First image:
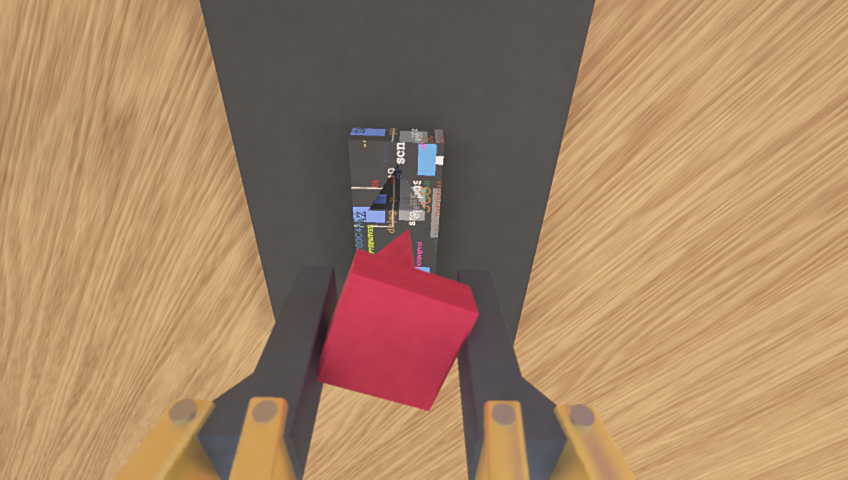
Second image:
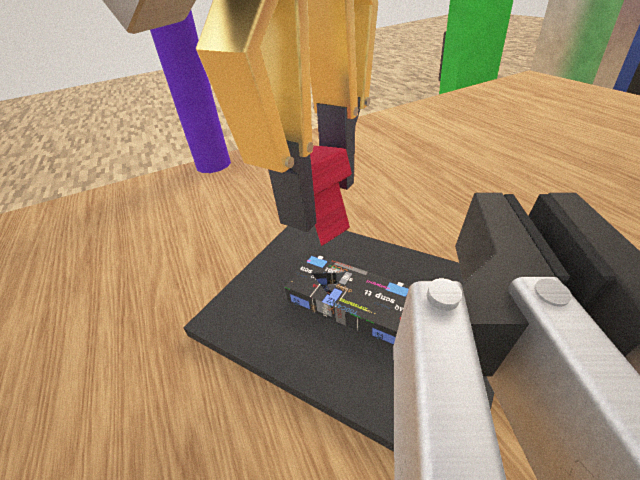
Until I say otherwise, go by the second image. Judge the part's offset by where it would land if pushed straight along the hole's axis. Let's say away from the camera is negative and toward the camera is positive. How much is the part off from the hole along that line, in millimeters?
+1 mm

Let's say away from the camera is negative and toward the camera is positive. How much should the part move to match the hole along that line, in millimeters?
-1 mm

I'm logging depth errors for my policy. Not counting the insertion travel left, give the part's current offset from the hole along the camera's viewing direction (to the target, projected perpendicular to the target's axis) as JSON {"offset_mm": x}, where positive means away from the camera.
{"offset_mm": -1}

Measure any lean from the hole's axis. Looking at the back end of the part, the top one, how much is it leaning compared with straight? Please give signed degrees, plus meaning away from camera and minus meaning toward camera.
+9°

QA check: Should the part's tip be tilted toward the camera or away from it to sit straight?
The tip should be tilted 9° away from the camera.

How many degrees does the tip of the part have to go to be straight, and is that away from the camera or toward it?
9°, away from the camera

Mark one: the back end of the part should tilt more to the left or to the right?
right

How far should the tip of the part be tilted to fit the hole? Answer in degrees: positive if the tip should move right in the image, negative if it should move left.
-10°

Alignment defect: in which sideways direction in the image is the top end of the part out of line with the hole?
Left

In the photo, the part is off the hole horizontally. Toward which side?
The right side

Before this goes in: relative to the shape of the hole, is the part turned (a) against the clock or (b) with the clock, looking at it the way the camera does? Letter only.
b

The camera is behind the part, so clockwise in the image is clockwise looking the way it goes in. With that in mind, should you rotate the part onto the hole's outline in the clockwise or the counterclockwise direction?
Rotate it in the counterclockwise direction.

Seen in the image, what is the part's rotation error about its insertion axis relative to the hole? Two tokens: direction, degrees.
clockwise 20
